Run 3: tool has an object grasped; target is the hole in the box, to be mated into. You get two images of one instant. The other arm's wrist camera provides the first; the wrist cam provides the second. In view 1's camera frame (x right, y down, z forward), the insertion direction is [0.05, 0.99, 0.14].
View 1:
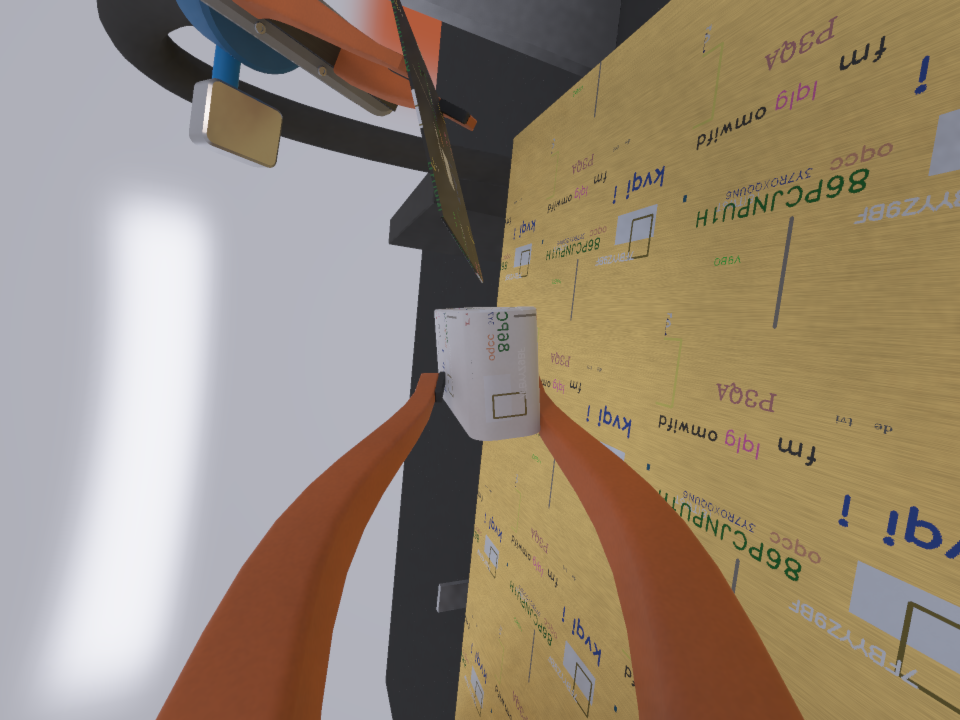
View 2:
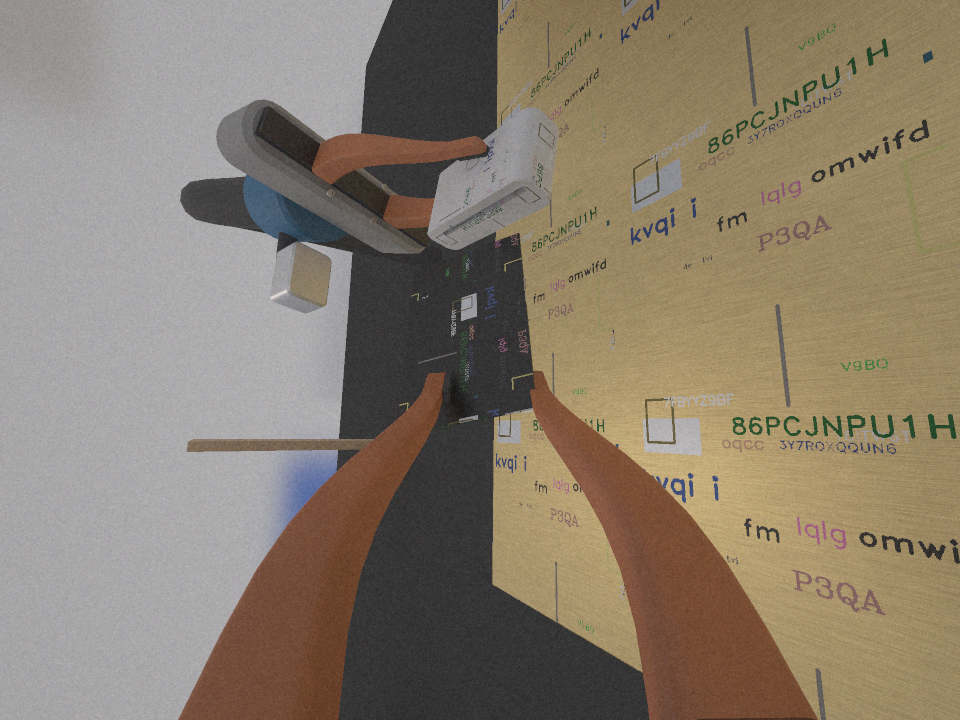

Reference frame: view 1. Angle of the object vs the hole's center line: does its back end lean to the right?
no

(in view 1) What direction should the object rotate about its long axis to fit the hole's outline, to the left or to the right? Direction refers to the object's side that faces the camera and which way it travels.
right

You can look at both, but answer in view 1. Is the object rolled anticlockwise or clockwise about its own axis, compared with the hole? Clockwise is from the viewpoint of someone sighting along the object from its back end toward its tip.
clockwise

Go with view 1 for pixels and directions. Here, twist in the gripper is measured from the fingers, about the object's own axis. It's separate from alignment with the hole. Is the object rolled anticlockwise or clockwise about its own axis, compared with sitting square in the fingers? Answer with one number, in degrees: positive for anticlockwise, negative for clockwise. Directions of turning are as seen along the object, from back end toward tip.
23

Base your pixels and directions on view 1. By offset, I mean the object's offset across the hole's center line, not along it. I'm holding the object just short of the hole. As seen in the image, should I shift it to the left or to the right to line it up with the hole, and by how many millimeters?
To the left, 2 mm

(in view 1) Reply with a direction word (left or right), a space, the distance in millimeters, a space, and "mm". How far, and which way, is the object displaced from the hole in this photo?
right 2 mm

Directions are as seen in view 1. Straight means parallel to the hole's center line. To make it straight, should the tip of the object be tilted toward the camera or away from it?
The tip should be tilted 19° away from the camera.

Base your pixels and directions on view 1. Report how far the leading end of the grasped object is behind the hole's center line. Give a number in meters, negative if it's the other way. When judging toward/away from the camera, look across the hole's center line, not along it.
-0.008

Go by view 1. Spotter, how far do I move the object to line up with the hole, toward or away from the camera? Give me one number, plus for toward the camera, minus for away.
-8 mm

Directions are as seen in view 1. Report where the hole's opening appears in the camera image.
[462, 308]

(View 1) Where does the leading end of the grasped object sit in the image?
[466, 256]

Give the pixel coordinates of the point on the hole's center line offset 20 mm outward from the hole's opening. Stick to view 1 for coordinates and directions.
[458, 250]

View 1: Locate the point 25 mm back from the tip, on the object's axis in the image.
[450, 189]

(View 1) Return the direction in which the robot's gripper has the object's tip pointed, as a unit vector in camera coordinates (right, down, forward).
[0.22, 0.96, -0.18]

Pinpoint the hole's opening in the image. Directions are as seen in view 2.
[479, 214]

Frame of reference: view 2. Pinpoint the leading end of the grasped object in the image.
[464, 253]

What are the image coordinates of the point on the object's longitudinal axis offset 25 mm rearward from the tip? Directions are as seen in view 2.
[463, 293]

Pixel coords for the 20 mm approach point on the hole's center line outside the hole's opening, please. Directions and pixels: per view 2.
[473, 252]

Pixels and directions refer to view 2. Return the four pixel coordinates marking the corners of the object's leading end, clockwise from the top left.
[416, 269], [516, 233], [516, 234], [417, 270]

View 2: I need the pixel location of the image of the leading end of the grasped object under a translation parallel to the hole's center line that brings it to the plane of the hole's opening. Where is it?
[470, 221]

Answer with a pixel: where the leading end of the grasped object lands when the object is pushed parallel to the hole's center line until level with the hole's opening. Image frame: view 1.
[469, 308]

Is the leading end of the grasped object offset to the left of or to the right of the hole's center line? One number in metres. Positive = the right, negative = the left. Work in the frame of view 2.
-0.004
